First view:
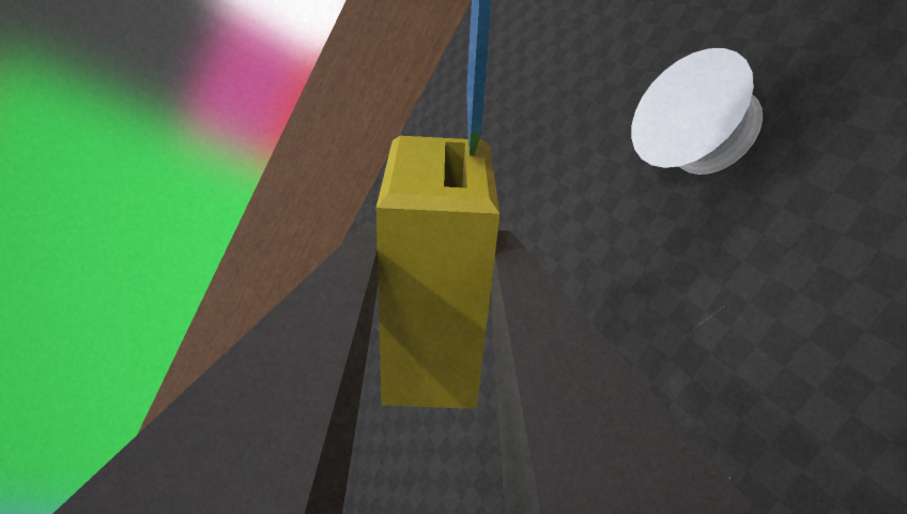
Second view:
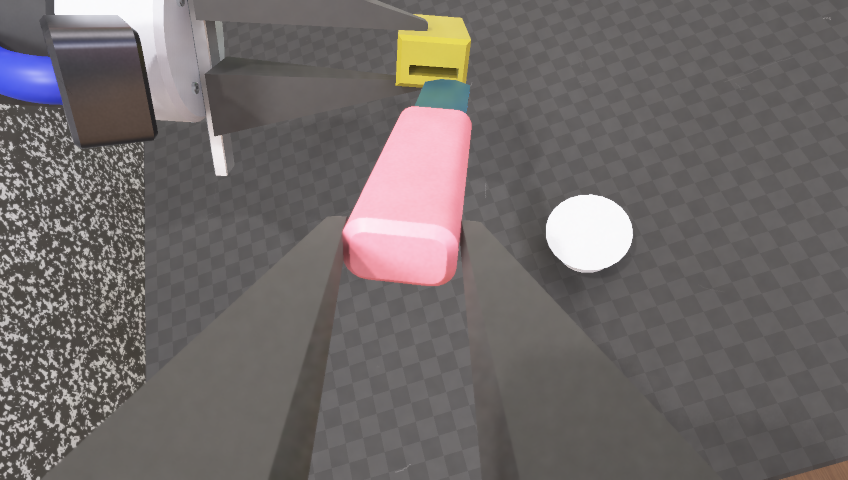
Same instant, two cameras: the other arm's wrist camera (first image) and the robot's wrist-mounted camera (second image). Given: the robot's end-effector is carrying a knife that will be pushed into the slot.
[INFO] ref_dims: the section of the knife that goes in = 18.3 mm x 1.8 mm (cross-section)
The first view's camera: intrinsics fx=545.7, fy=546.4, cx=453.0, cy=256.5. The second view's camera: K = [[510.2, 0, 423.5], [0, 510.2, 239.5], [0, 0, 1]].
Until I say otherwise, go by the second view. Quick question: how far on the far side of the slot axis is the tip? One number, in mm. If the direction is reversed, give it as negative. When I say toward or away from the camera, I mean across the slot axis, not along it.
4.7

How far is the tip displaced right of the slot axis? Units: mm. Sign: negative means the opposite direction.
5.6

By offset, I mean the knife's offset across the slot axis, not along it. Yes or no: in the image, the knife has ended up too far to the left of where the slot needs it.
No

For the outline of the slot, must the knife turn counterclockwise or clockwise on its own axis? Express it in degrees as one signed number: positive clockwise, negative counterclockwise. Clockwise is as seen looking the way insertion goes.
1.5

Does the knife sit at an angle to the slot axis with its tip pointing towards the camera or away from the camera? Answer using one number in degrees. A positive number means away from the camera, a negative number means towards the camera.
2.9

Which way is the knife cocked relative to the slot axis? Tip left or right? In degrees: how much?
right, 7.0°

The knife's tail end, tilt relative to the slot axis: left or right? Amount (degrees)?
left, 7.0°

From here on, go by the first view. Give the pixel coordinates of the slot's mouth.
(455, 163)

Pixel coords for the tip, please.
(471, 147)

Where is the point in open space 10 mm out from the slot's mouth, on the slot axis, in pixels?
(458, 111)

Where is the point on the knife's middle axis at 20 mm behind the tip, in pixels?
(477, 46)

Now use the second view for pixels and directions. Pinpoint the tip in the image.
(448, 80)

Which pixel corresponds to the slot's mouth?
(433, 71)

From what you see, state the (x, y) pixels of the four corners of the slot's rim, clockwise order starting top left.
(409, 64), (458, 68), (457, 78), (408, 74)

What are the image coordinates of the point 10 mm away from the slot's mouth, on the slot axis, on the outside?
(434, 78)

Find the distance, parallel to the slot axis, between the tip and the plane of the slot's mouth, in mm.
0.6 mm

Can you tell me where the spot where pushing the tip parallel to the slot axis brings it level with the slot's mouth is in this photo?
(448, 80)

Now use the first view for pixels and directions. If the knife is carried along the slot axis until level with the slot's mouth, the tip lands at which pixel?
(470, 150)

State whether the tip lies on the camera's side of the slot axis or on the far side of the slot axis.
far side

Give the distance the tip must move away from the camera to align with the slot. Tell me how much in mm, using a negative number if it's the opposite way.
-6.7
